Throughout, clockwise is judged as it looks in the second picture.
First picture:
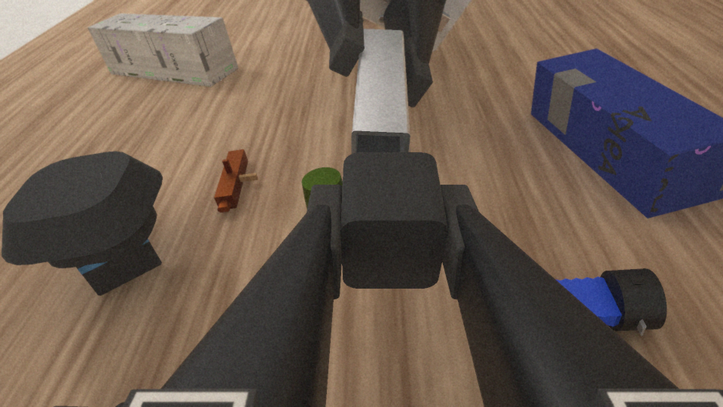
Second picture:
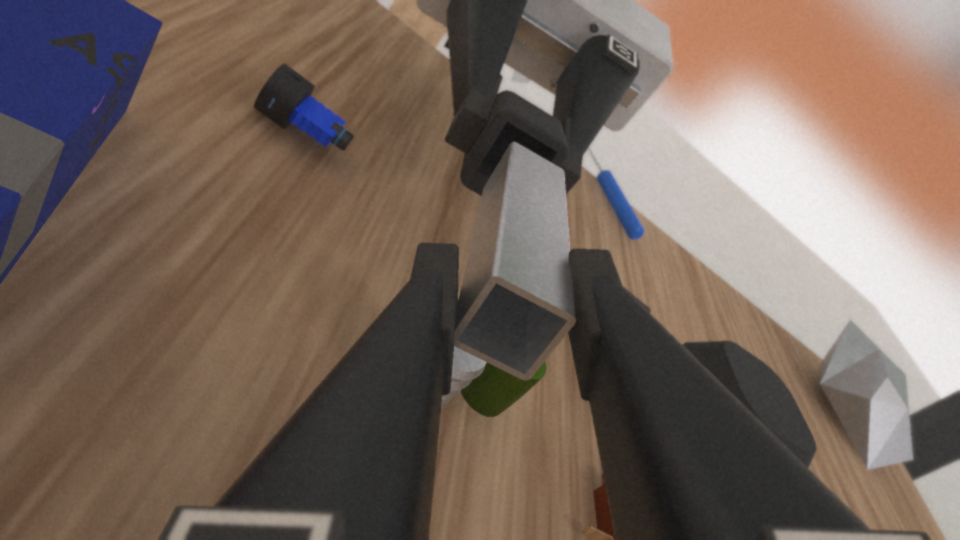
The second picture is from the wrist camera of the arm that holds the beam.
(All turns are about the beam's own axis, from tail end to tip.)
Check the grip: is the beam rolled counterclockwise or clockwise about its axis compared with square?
clockwise
